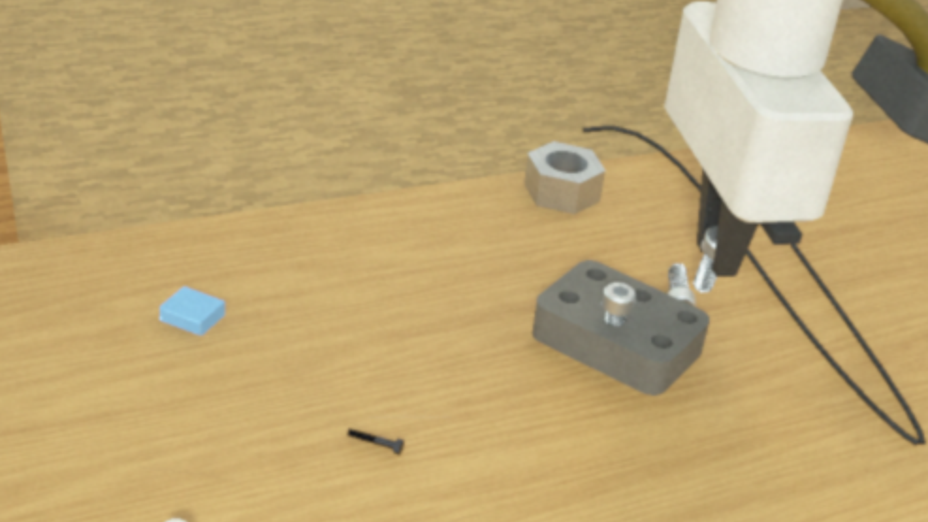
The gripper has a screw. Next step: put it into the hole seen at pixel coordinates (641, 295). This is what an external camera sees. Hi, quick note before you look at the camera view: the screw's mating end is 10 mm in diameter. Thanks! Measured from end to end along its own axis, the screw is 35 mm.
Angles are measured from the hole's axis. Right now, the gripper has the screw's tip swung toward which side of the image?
Left
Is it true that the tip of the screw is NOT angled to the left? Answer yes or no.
no
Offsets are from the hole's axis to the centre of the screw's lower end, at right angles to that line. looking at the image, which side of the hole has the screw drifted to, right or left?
right
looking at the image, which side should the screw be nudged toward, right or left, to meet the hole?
left
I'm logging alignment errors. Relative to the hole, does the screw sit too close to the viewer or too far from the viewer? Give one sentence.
It sits too far from the viewer.
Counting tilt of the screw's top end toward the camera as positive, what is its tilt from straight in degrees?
12°
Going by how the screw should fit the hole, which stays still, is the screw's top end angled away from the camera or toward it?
The top end is angled 12 degrees toward the camera.
